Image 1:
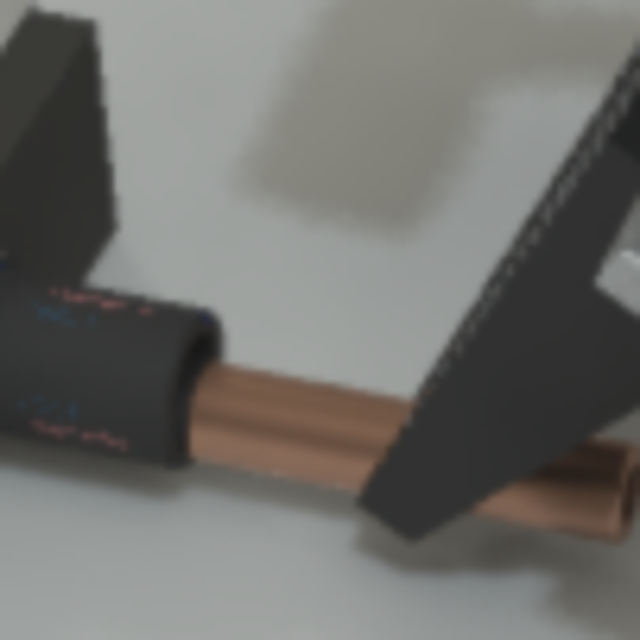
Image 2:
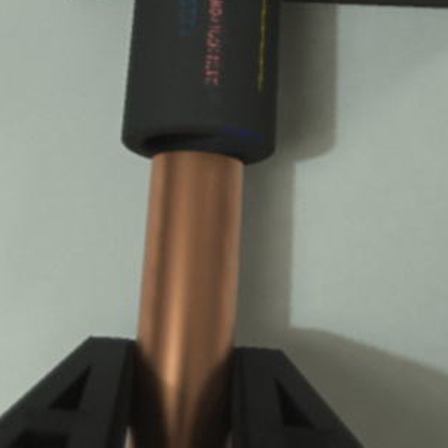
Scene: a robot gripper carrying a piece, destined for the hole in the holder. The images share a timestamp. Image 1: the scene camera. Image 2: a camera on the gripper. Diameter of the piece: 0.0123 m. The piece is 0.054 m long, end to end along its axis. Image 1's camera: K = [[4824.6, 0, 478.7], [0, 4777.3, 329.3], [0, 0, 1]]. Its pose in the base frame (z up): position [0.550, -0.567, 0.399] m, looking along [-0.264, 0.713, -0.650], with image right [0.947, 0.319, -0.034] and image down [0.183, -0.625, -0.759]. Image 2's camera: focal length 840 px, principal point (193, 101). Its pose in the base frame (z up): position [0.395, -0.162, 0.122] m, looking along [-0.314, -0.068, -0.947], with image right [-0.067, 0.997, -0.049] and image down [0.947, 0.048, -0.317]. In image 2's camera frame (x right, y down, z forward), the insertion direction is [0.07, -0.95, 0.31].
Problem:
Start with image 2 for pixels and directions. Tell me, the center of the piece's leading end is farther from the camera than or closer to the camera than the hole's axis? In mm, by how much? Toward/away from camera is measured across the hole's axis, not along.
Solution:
farther, 2.8 mm
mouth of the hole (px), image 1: (196, 390)
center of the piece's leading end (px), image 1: (207, 410)
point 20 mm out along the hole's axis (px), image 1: (352, 421)
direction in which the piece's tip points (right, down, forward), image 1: [-0.95, -0.18, 0.26]
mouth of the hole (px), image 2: (197, 149)
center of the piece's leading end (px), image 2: (197, 163)
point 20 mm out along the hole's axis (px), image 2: (187, 305)
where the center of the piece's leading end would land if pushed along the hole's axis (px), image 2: (198, 154)
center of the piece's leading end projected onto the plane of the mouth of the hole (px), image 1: (197, 408)
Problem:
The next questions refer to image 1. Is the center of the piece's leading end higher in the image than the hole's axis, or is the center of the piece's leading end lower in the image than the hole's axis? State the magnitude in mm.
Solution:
lower, 2.1 mm
